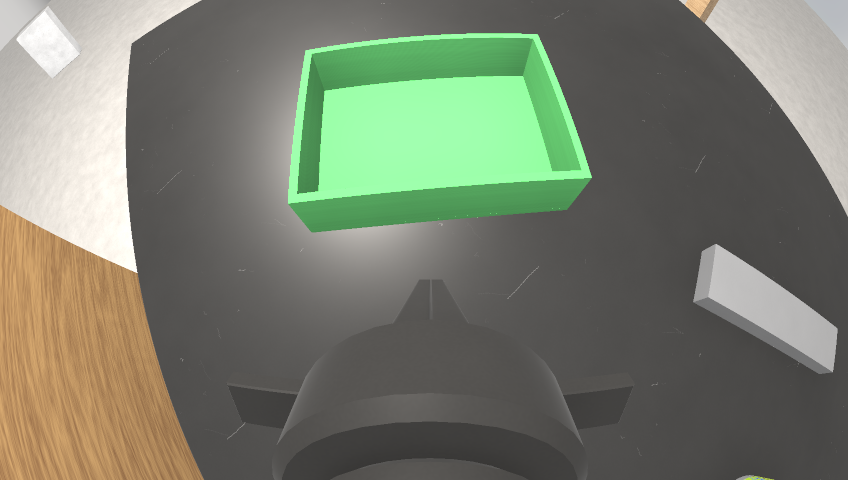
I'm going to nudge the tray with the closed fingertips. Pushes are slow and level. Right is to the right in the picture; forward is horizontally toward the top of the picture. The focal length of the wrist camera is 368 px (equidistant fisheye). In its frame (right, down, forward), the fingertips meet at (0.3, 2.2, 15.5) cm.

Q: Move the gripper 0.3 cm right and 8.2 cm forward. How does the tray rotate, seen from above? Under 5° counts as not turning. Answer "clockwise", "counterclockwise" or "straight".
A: straight
